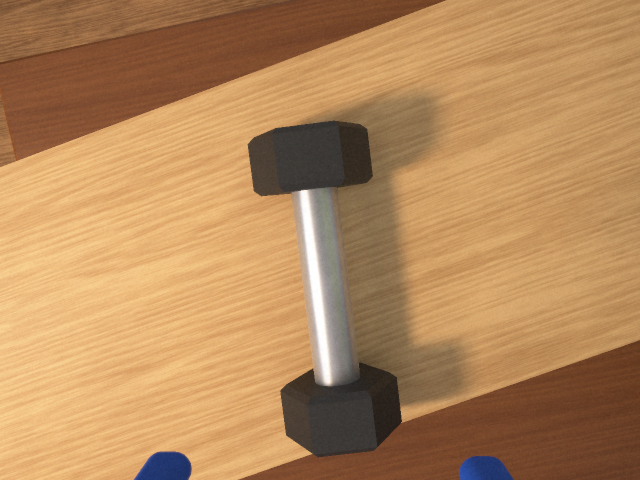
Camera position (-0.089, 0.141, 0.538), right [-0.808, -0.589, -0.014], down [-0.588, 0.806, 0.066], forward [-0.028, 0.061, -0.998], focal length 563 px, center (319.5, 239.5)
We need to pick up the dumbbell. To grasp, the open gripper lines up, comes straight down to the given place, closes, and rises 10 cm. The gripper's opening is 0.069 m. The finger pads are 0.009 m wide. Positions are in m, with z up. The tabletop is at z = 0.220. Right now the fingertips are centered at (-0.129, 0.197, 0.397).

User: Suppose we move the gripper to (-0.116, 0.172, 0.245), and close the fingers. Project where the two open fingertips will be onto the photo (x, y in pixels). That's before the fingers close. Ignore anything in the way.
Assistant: (269, 280) and (401, 282)

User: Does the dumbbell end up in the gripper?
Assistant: Yes
